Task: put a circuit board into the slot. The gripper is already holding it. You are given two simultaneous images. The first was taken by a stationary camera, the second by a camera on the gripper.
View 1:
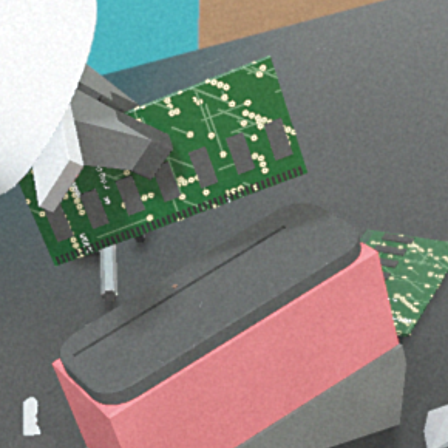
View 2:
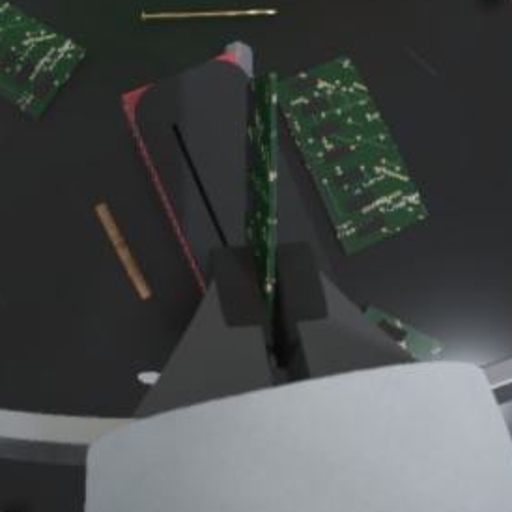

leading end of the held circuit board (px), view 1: (178, 220)
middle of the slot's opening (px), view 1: (180, 290)
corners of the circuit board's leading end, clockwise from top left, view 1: (61, 262), (300, 174), (301, 175), (61, 264)
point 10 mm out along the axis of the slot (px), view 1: (173, 270)
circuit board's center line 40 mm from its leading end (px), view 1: (143, 127)
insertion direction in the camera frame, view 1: [0.36, 0.73, 0.58]
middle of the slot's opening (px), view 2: (226, 246)
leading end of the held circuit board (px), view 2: (247, 242)
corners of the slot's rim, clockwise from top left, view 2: (173, 131), (178, 129), (275, 349), (270, 351)
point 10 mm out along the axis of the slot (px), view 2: (231, 252)
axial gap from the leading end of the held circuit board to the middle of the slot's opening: 31 mm
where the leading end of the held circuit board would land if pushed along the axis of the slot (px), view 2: (228, 226)
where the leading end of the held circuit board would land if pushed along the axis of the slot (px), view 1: (199, 285)

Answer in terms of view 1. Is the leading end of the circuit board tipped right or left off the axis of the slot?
right

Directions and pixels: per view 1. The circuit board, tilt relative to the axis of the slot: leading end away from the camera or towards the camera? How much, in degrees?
towards, 6°

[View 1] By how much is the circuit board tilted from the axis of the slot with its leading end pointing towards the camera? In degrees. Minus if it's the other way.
6

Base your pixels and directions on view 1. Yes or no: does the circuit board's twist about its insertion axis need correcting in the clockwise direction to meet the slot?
No

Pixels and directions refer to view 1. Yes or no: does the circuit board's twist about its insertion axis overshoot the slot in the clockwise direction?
Yes

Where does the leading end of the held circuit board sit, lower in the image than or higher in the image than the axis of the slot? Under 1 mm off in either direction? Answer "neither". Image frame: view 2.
higher

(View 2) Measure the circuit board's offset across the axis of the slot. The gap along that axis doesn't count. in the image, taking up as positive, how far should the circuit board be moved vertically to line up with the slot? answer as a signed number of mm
-8 mm
